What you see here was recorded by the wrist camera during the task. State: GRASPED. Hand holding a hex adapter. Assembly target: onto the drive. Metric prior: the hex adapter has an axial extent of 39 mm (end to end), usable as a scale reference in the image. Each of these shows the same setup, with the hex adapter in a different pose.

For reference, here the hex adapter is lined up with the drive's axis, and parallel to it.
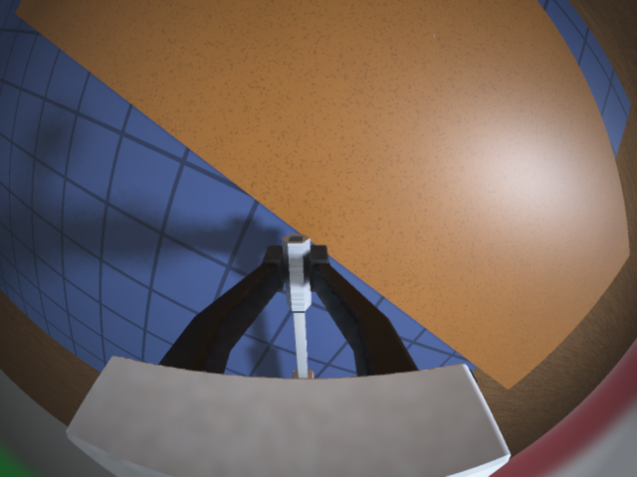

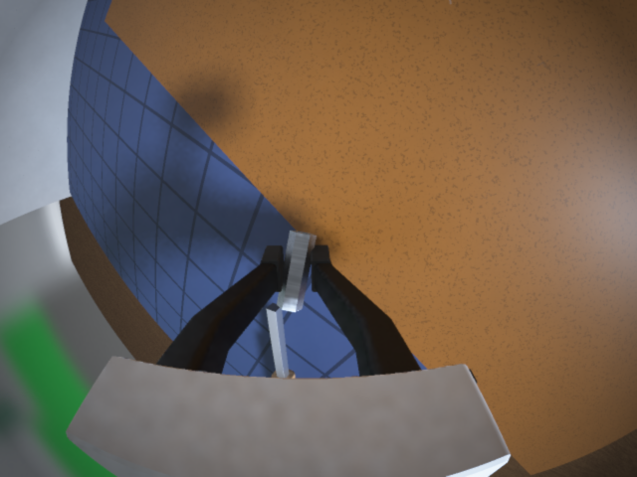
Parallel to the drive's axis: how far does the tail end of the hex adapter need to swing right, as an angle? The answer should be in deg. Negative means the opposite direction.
-14
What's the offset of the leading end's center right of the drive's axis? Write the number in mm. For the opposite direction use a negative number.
+8
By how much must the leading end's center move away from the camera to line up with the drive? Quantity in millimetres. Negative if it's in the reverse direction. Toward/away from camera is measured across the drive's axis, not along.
+7
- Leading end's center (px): (289, 307)
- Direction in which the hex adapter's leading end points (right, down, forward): [-0.19, 0.98, 0.10]
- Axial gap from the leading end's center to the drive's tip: 4 mm

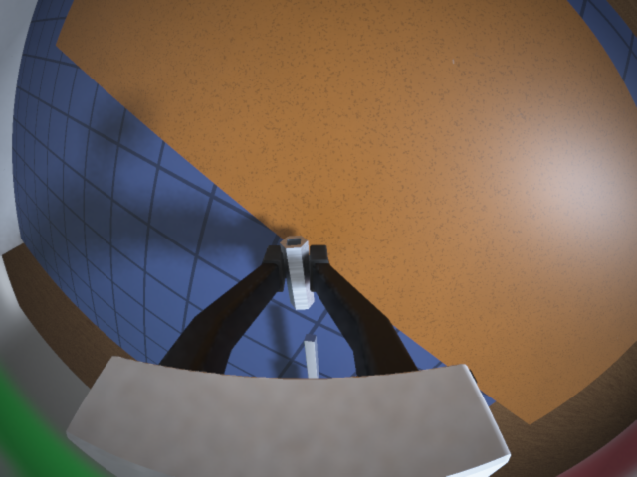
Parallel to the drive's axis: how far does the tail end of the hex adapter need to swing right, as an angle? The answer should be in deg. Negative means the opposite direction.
+2
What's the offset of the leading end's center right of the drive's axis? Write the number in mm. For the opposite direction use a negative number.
-3
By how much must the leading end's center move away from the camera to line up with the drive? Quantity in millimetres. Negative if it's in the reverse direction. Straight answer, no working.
-2
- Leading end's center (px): (302, 302)
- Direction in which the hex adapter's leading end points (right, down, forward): [0.07, 0.86, 0.51]
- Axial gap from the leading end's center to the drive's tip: 25 mm

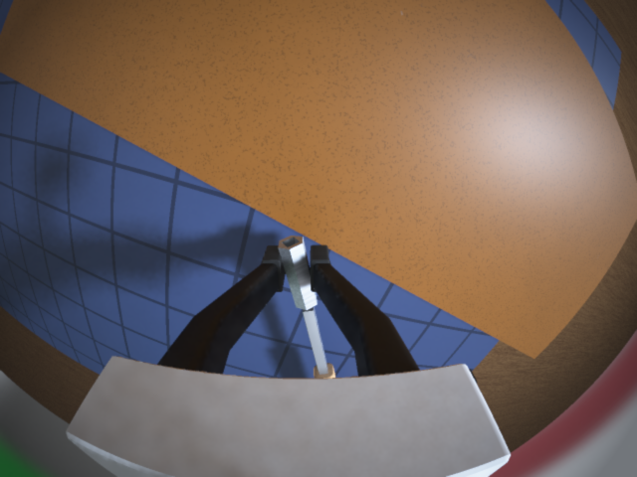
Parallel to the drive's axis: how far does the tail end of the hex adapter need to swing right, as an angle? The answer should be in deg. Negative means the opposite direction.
+1
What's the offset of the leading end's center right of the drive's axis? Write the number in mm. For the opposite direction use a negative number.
0
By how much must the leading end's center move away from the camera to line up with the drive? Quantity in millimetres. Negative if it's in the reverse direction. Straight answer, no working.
0
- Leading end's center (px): (306, 302)
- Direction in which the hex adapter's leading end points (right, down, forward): [0.17, 0.85, 0.50]
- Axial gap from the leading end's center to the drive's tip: 4 mm

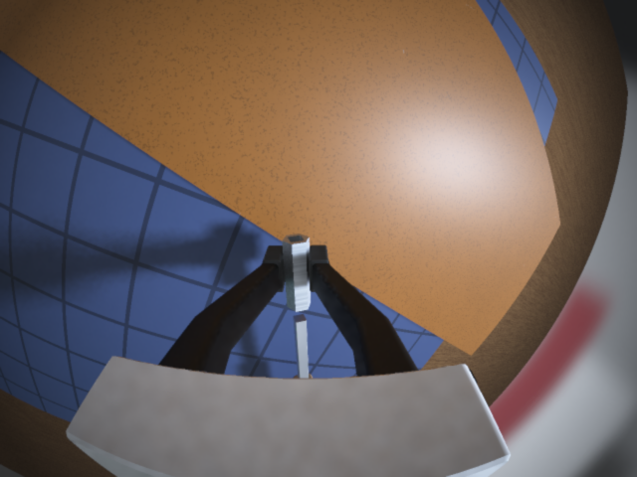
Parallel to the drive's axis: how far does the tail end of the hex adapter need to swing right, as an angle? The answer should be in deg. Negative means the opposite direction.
0
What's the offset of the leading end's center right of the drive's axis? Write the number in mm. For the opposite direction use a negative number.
0
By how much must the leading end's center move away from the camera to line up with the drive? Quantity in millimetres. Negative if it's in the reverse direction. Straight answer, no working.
0
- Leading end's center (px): (299, 304)
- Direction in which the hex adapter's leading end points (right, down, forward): [0.01, 0.91, 0.41]
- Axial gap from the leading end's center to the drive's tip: 10 mm

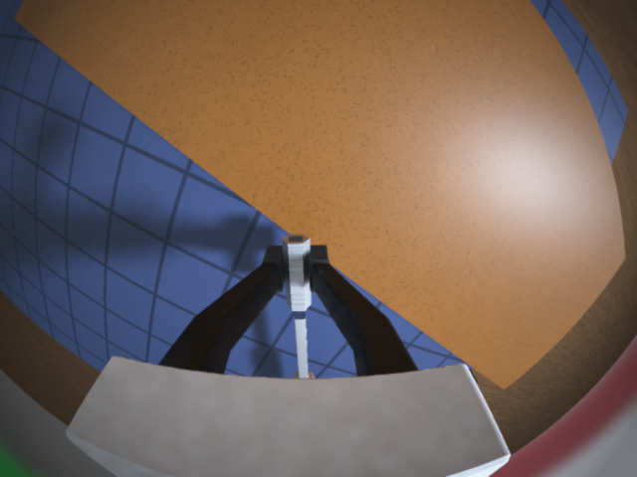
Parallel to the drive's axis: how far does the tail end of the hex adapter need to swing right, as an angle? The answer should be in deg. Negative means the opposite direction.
0
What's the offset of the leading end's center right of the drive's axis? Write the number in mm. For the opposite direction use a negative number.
0
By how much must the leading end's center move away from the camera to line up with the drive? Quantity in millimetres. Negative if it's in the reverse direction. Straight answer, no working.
+3
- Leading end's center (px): (298, 304)
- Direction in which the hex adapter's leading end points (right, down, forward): [0.00, 0.91, 0.41]
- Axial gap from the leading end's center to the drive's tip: 11 mm

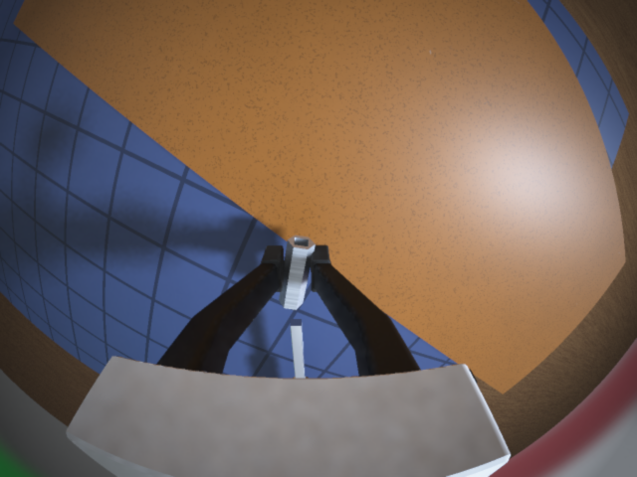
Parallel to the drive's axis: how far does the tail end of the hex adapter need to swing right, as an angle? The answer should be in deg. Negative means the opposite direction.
-10
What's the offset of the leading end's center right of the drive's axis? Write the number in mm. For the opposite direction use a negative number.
-2
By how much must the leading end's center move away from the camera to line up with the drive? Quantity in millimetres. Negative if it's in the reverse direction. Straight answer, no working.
-1
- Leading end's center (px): (290, 302)
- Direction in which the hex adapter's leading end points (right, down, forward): [-0.19, 0.85, 0.49]
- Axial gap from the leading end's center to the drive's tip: 14 mm
